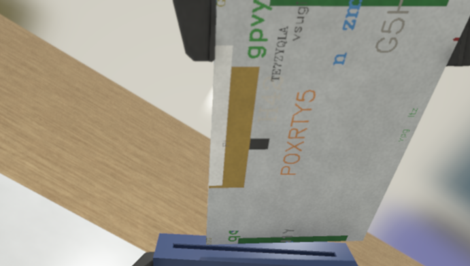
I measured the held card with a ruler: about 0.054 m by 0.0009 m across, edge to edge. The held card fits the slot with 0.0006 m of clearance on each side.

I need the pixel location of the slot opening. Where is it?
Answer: [253, 250]
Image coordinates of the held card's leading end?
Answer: [284, 242]
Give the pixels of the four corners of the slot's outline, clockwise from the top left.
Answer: [174, 243], [333, 252], [335, 256], [173, 247]
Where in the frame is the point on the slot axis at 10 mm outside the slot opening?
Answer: [256, 225]
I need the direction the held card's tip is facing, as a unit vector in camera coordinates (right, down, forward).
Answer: [-0.01, 0.79, 0.62]
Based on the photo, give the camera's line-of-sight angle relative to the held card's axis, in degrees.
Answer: 41 degrees
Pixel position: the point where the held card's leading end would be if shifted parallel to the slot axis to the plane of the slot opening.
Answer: [283, 248]
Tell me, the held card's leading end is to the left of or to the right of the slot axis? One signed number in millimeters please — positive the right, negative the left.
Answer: 10.0
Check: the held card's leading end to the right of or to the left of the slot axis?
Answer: Right
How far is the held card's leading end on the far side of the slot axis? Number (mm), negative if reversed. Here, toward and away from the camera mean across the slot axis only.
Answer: 4.1
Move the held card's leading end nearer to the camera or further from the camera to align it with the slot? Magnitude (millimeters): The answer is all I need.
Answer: Nearer, 4.1 mm
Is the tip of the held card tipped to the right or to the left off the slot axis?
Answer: Left
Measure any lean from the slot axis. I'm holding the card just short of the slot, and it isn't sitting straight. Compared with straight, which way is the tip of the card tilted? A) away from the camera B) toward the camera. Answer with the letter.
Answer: A
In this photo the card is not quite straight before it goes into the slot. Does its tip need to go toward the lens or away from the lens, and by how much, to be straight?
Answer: Toward the lens, 14°
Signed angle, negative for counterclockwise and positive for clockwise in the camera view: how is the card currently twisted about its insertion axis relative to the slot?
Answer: -6°
